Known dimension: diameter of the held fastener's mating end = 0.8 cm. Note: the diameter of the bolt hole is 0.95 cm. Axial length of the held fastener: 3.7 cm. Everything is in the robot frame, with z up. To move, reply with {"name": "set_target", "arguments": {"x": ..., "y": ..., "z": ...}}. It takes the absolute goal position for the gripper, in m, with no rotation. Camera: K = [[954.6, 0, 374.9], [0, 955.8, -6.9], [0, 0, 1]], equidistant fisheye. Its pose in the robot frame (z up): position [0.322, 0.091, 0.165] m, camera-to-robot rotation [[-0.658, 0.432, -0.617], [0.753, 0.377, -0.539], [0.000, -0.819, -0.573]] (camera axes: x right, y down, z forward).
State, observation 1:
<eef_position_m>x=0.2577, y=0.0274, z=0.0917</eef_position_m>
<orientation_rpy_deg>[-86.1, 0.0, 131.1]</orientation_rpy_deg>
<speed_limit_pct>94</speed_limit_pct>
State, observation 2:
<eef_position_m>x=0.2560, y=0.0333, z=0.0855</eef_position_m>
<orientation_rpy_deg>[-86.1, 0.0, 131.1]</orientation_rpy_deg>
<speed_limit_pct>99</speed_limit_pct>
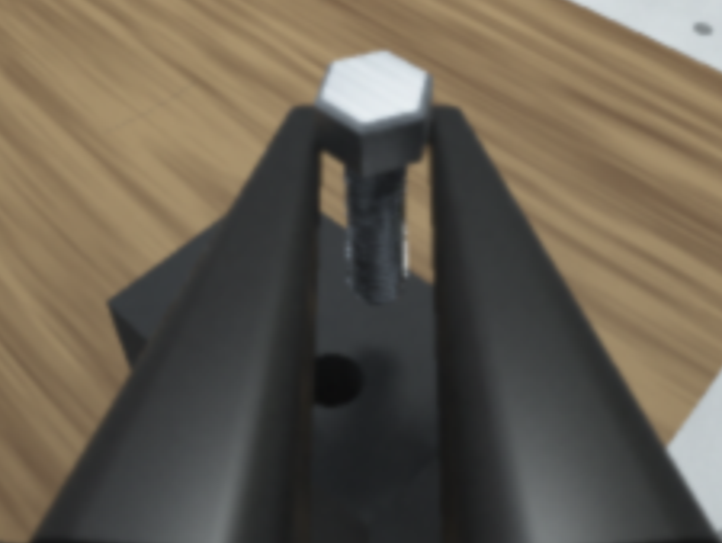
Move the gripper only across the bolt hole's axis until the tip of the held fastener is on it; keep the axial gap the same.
{"name": "set_target", "arguments": {"x": 0.2664, "y": 0.0336, "z": 0.0855}}
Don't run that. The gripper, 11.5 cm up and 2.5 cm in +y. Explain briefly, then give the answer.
Now at x=0.2560, y=0.0333, z=0.0855
Move by x=0.0000, y=0.0250, z=0.1150
x: 0.2560 + 0.0000 = 0.2560
y: 0.0333 + 0.0250 = 0.0583
z: 0.0855 + 0.1150 = 0.2005
=> {"name": "set_target", "arguments": {"x": 0.2560, "y": 0.0583, "z": 0.2005}}
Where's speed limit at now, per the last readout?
99%
